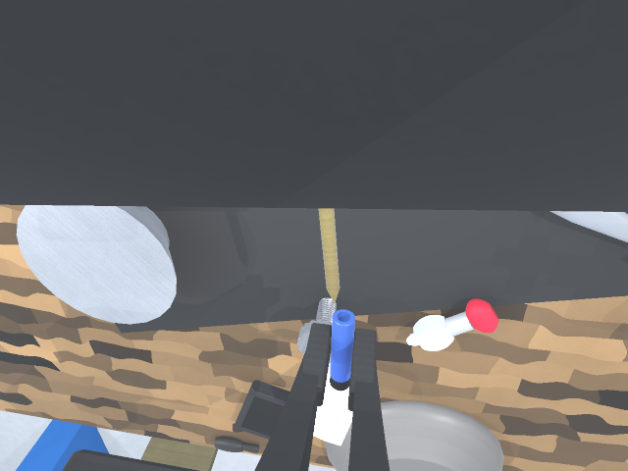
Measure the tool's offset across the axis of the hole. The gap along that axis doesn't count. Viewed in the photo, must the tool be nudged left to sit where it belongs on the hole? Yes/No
No
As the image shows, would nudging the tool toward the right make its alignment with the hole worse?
No
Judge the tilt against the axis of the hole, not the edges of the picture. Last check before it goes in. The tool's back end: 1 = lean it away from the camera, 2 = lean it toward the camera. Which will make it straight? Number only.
1
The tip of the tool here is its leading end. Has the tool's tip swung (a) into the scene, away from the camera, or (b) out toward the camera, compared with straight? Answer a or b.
a
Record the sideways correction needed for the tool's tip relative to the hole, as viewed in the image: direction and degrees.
Left, 5°
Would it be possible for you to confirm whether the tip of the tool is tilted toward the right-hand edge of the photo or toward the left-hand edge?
It is tilted toward the right-hand edge.
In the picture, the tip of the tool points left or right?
right
